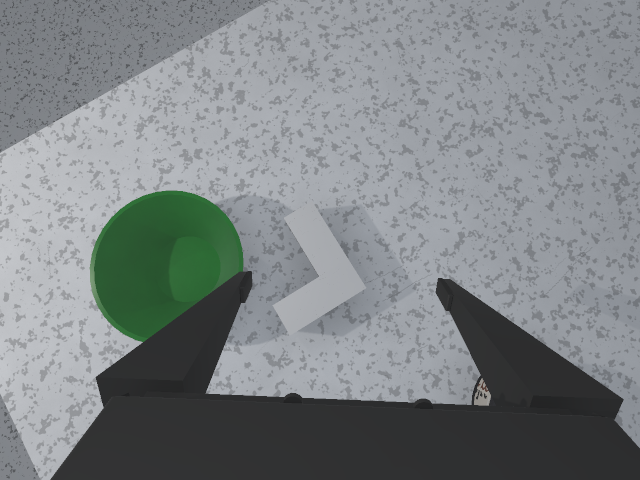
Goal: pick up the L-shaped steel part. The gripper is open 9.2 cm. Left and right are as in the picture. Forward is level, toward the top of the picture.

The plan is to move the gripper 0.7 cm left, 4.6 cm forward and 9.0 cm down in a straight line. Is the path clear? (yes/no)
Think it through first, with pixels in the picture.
Path of the gripper's tip: (344, 281) to (327, 225)
Height above the table: 14.3 cm to 5.3 cm
Nothing is in the way.
Answer: yes
